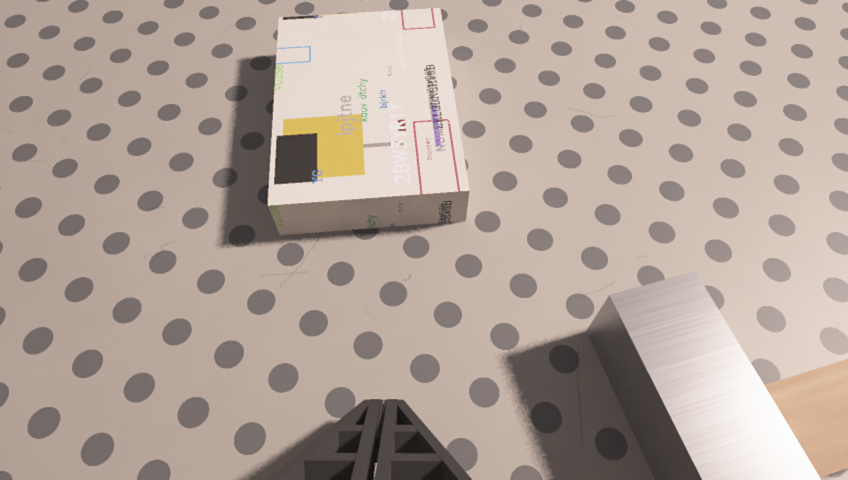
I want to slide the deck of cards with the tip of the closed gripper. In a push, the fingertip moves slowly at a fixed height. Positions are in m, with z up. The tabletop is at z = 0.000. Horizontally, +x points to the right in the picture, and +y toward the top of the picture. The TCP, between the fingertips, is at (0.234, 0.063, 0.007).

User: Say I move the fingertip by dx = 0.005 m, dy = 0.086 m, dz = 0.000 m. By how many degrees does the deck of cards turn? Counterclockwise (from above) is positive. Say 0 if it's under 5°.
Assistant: 11
